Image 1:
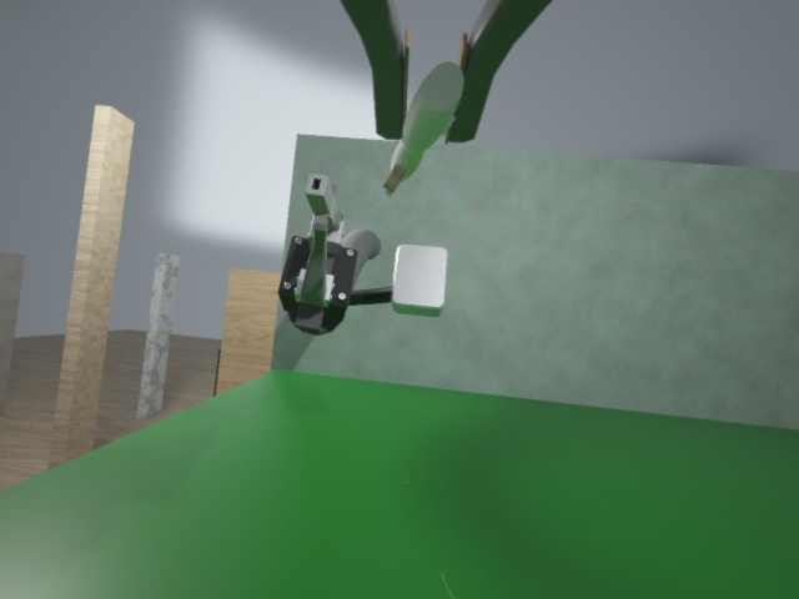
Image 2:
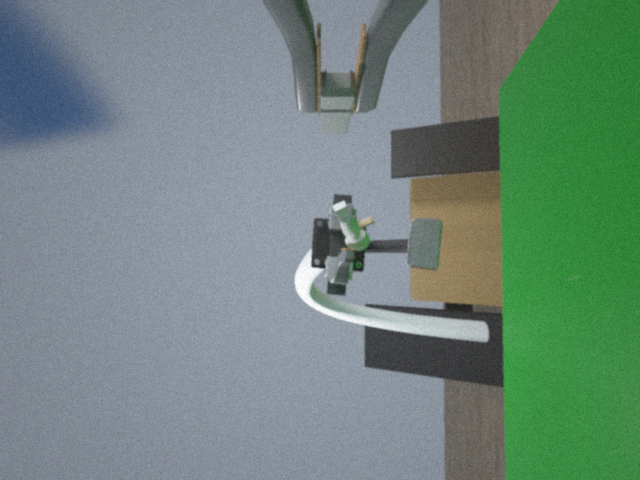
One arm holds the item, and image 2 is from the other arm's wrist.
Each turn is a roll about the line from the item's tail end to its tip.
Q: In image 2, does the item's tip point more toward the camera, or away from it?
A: Toward

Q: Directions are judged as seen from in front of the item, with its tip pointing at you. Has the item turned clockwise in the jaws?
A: No
